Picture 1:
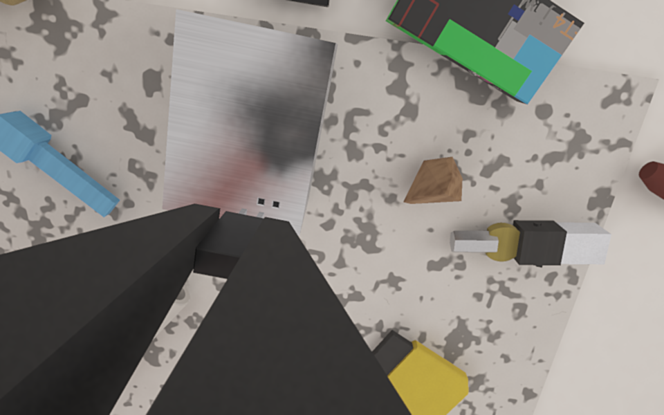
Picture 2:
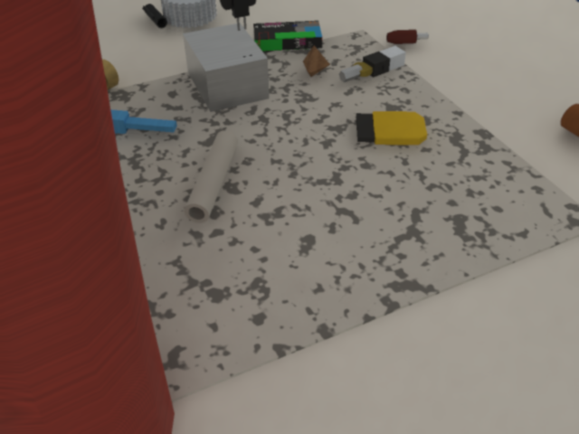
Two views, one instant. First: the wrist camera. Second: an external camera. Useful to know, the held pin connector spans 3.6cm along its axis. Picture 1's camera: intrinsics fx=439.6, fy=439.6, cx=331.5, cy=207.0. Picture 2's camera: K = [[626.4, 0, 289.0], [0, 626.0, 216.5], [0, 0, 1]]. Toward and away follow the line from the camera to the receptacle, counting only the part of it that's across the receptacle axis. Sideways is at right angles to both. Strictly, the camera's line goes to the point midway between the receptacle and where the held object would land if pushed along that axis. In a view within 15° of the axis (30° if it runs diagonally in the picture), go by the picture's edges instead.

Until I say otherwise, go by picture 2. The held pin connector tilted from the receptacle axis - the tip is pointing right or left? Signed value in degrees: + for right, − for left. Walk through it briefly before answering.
Tip at (242, 29)
20 mm back along its center line: (239, 2)
If it were straight, that would be at (240, 3)
The difference has a component of 0.3 px left
At about 1.42 px/mm, that's 0.3 / 1.42 = 0.2 mm
Its tail end leans asin(0.2 / 20) = 1° that way, so its tip points right
=> 1
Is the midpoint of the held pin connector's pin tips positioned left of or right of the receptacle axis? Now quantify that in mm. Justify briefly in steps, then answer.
Tip at (242, 29), receptacle at (247, 55)
Gap along the axis ≈ 19.6 mm
Pushed straight in, it lands at (243, 54)
Its miss has a component of 3.7 px left
Scale that way ≈ 1.34 px/mm
Offset = 3.7 / 1.34 = 2.8 mm
=> left, 2.8 mm
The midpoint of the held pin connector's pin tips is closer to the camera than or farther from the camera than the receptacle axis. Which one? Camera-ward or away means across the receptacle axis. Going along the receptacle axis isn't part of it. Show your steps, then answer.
Picture 2: tip at (242, 29), receptacle at (247, 55)
Picture 1: tip at (252, 212), receptacle at (268, 203)
Let g be the gap along the axis, d the offset away from picture 2's camera, and s the offset to the right in picture 2
s ≈ -2.8 mm
In picture 2 it looks 18.6 mm out along the axis: 0.88 g + 0.47 d = 18.6
In picture 1 it looks 4.5 mm out along the axis: 0.37 g - 0.93 d + 0.01 s = 4.5
Solving: g = 19.6 mm, d = 2.9 mm
=> farther
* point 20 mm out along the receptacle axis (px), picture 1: (256, 225)
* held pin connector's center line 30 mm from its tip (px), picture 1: (227, 253)
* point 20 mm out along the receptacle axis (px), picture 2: (246, 30)
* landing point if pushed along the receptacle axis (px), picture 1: (264, 192)
